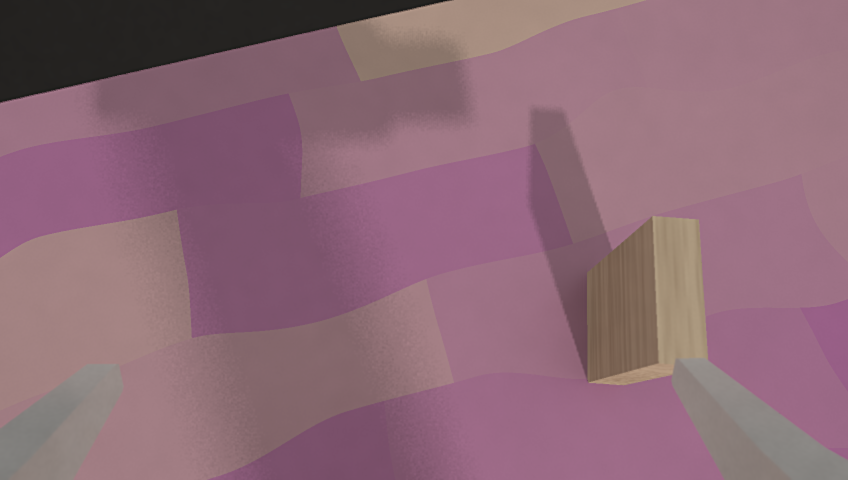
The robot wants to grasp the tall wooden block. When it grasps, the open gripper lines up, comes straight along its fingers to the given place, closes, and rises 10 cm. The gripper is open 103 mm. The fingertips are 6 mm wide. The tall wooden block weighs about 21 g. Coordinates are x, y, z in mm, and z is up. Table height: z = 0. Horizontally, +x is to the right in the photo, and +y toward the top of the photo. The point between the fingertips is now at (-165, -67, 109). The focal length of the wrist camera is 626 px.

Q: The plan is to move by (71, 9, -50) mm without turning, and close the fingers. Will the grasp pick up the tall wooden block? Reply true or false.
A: true

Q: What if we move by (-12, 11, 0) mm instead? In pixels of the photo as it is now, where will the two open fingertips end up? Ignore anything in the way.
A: (67, 313) and (607, 310)

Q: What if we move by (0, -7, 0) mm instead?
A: (115, 414) and (677, 407)
